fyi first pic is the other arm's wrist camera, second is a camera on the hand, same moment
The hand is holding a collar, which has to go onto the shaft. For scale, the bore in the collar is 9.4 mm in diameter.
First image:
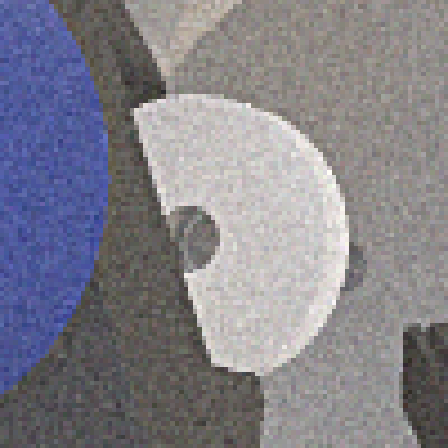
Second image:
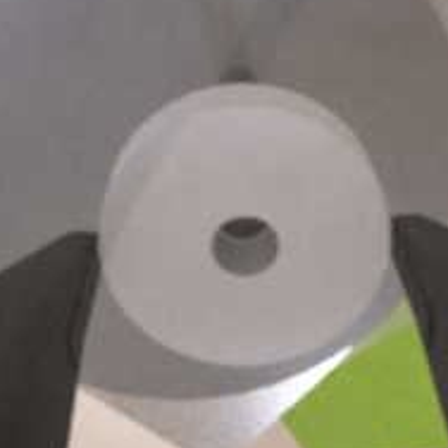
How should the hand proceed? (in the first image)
It's lined up and straight, so guide it straight on.

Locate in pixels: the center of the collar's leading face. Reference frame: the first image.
(212, 243)

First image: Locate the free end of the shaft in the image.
(214, 243)

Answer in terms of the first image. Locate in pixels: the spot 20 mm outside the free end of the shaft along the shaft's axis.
(163, 234)

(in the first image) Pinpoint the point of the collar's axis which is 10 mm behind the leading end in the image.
(187, 239)

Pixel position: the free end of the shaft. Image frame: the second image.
(243, 214)

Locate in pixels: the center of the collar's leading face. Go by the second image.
(243, 214)

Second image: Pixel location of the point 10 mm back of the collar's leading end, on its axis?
(245, 246)

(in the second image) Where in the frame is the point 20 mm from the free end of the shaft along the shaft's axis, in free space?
(247, 284)

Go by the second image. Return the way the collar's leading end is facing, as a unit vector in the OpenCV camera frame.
[-0.10, -0.40, 0.91]

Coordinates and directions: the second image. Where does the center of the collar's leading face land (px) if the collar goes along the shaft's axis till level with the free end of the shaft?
(243, 213)

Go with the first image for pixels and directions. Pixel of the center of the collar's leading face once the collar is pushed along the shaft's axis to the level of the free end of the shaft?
(212, 243)
